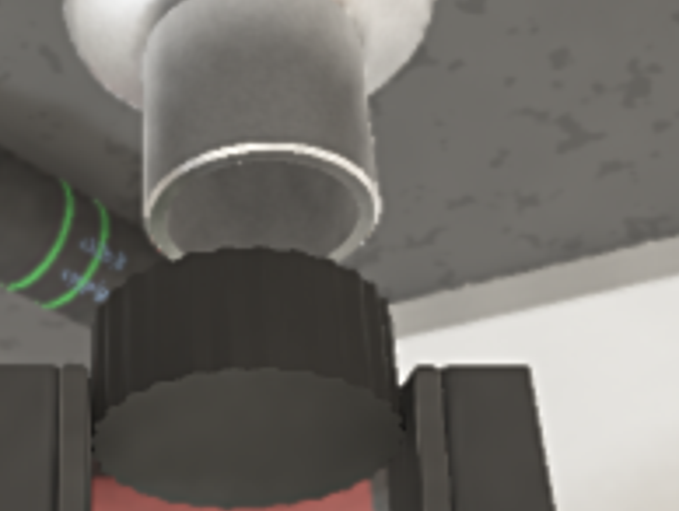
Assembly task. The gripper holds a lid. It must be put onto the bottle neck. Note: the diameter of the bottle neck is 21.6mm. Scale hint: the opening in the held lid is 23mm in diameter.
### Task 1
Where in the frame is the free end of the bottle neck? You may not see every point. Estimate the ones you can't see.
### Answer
(261, 220)

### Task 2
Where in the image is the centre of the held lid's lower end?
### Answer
(240, 331)

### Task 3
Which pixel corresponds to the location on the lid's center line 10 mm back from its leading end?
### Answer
(245, 429)

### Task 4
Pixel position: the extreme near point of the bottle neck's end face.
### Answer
(258, 150)

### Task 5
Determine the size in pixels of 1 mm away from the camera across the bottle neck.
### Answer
6.3

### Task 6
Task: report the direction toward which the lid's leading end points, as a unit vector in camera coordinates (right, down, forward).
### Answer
[0.00, -0.84, 0.54]

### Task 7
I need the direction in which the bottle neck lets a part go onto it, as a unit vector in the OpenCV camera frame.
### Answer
[0.00, -0.84, 0.54]

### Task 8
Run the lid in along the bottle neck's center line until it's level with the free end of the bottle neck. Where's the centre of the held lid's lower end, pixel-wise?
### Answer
(236, 246)

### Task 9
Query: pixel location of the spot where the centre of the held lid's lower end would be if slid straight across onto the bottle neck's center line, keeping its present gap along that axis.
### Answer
(266, 306)

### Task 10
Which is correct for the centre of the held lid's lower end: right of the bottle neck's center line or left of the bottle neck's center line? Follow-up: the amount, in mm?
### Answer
2.4 mm left

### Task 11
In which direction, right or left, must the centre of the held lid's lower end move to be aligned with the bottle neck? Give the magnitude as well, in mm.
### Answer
2.4 mm right

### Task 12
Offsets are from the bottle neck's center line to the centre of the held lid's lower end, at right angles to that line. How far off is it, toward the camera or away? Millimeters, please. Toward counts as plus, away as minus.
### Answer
-4.0 mm

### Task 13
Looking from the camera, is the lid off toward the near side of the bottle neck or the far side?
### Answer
Far side
